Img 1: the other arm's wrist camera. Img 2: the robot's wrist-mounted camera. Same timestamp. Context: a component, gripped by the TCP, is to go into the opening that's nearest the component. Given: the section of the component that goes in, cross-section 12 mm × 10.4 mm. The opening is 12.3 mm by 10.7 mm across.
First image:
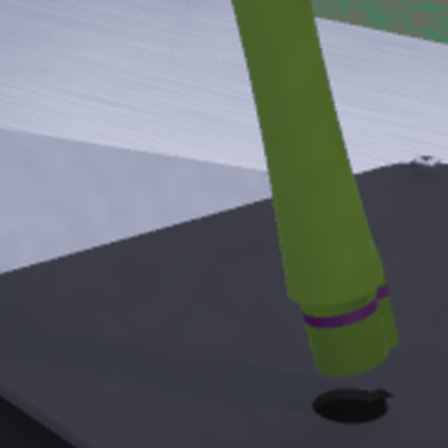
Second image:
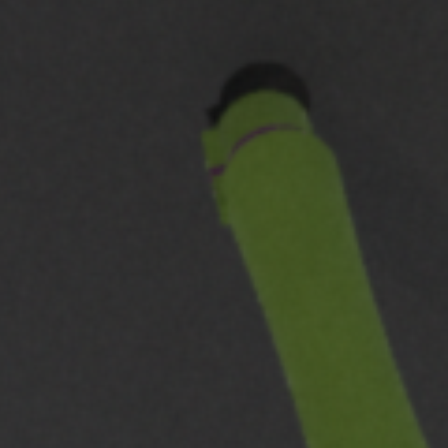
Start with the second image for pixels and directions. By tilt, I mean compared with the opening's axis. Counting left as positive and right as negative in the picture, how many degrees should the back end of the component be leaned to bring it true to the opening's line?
12°
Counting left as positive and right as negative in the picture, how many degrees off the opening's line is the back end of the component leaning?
-12°
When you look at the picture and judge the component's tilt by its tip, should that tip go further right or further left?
The tip should go further right.
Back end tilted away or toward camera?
away
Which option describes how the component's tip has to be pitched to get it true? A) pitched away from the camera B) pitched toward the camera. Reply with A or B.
A
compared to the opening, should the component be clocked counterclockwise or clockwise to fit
counterclockwise
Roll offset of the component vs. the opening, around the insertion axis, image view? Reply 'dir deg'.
cw 11
